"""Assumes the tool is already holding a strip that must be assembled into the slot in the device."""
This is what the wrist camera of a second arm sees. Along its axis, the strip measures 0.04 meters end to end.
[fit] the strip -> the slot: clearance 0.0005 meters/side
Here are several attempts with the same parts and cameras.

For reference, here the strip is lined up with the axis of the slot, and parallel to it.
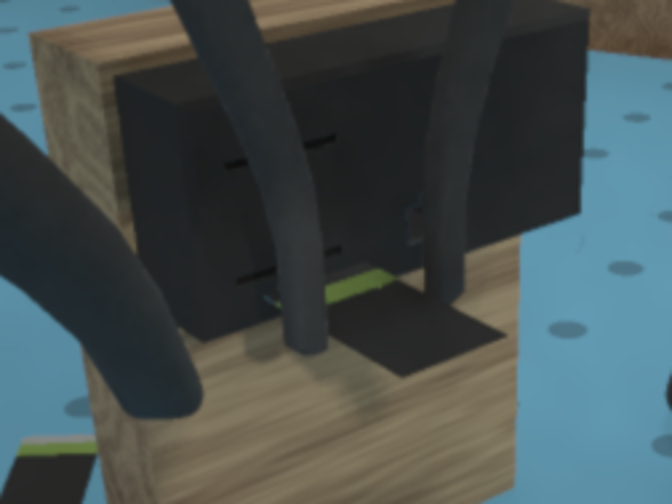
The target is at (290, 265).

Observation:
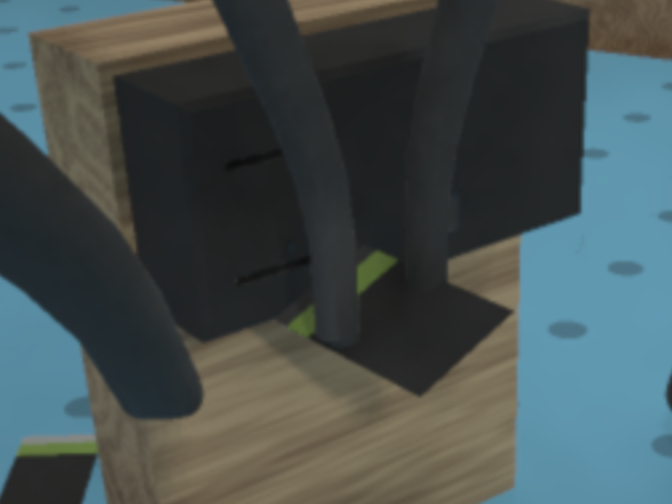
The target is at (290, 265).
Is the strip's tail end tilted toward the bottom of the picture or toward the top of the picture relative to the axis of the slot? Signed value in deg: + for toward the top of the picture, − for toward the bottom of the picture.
2

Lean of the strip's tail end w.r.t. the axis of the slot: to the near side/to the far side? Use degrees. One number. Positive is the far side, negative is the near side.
2

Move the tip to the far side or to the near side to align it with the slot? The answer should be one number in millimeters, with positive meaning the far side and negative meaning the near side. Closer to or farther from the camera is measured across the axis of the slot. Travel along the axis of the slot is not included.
-0.3

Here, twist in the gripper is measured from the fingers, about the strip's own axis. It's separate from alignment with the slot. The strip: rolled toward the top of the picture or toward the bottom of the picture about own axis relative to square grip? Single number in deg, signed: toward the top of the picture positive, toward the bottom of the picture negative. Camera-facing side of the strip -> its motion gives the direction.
-21

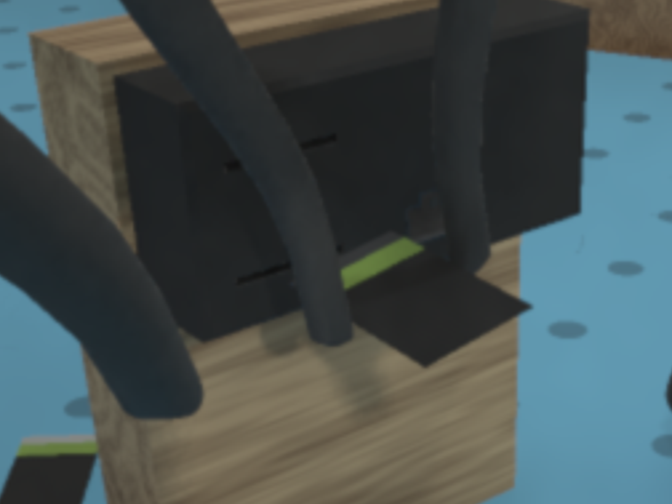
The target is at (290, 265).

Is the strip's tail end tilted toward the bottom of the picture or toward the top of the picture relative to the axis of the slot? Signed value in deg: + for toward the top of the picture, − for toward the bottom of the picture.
-2

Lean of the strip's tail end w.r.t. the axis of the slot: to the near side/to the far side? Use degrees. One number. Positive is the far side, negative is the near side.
-1

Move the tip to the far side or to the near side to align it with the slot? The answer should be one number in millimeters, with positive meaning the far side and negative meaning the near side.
-0.1

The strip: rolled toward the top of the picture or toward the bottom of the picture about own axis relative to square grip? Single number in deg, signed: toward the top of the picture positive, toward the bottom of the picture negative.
0

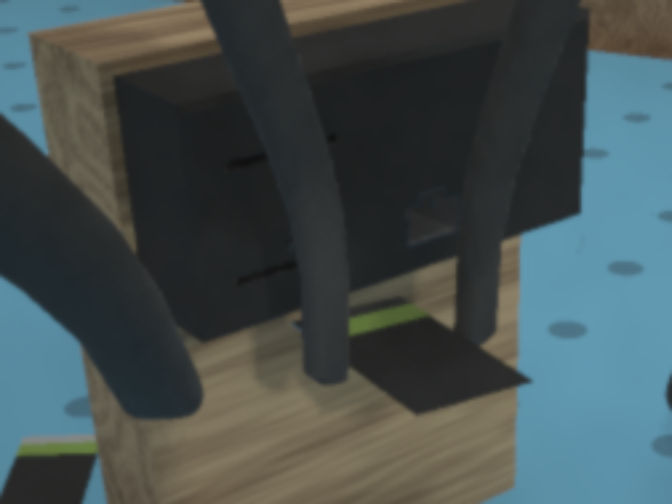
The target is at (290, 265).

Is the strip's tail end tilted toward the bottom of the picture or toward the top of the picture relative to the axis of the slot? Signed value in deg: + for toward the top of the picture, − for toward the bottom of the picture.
-3

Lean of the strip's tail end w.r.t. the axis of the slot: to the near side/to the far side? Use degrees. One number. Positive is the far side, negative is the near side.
-4

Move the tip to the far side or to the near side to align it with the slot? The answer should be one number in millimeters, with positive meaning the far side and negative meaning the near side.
-1.6

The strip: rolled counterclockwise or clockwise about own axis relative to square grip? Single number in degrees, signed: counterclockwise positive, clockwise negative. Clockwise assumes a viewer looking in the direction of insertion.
0

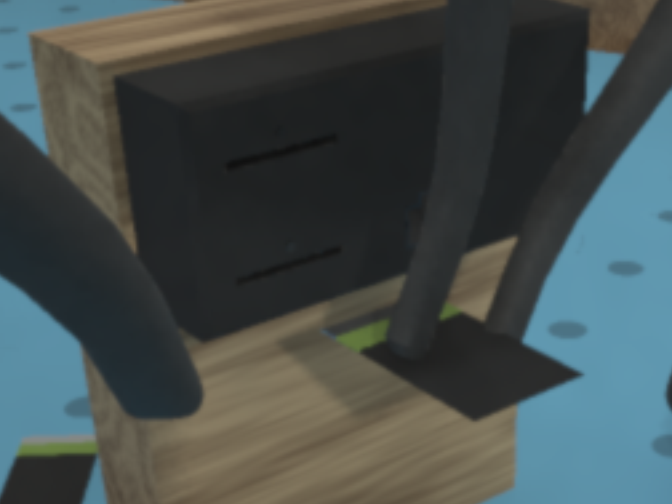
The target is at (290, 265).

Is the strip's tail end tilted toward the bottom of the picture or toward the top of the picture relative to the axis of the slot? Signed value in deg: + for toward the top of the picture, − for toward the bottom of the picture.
0

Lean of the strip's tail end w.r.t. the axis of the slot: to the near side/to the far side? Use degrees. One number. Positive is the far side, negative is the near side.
0

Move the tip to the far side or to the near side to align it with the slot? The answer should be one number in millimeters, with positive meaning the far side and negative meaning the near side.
0.3

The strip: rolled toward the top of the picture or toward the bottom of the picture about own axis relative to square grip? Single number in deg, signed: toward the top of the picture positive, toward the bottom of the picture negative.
-28

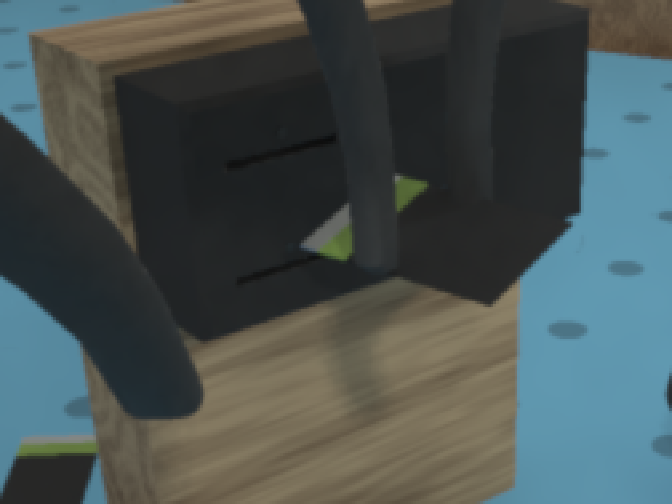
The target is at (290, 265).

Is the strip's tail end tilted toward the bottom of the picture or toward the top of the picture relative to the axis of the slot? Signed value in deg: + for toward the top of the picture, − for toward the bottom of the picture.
7

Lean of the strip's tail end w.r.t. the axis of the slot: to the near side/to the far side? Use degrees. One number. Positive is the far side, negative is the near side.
9

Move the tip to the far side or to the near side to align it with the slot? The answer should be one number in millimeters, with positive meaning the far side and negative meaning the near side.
10.0

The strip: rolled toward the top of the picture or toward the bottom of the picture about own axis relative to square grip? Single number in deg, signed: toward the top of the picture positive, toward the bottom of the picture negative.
-17

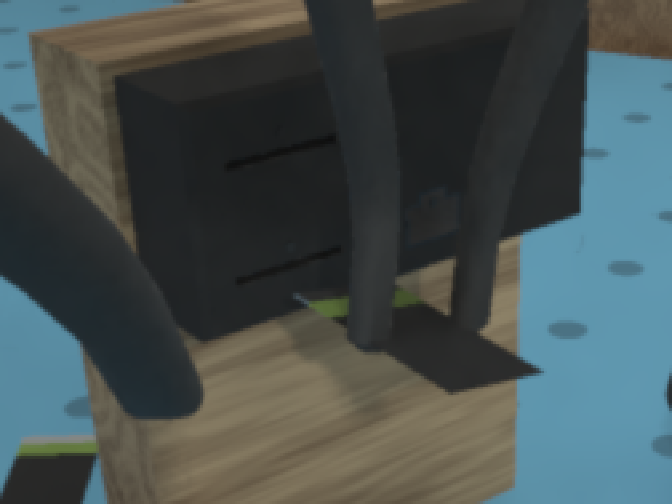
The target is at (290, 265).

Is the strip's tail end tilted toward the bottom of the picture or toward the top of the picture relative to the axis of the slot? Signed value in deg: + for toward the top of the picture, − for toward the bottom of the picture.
-2

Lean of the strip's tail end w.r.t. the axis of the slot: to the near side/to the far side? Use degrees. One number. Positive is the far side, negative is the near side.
6

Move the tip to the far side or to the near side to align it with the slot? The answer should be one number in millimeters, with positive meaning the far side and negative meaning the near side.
-1.6

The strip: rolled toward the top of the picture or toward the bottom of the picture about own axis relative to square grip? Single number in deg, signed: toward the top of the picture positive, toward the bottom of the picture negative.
3

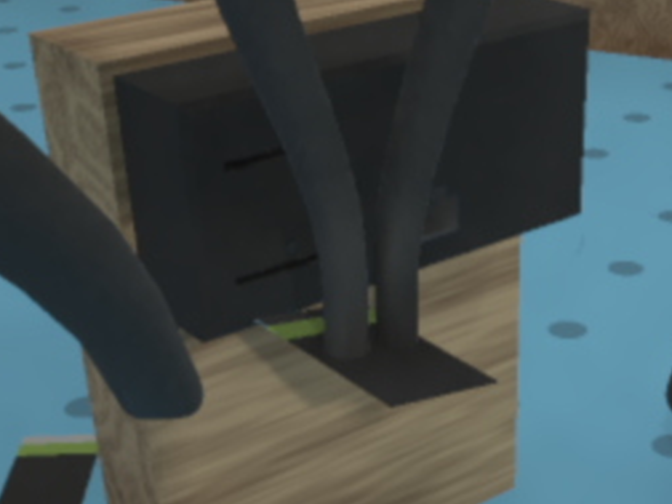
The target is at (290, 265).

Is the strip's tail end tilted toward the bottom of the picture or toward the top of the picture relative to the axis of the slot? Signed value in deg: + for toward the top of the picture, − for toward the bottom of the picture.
-1

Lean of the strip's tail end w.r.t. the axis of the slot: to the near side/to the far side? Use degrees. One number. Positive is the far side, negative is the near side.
0

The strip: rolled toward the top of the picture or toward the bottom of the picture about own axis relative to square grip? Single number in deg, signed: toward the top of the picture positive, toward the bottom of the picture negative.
8
